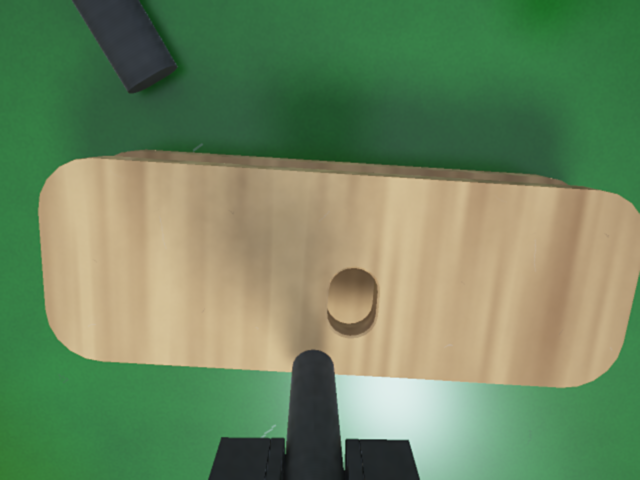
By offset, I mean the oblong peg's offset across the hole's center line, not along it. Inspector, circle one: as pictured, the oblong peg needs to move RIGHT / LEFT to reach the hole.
Right
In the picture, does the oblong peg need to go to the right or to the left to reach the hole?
It needs to go to the right.
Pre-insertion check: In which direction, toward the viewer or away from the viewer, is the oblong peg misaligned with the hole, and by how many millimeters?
Away from the viewer, 12 mm
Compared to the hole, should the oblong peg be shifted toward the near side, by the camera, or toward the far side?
Toward the near side, 12 mm.
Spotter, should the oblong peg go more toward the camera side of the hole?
Yes
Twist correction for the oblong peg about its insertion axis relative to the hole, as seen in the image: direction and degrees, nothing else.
clockwise 2.8°
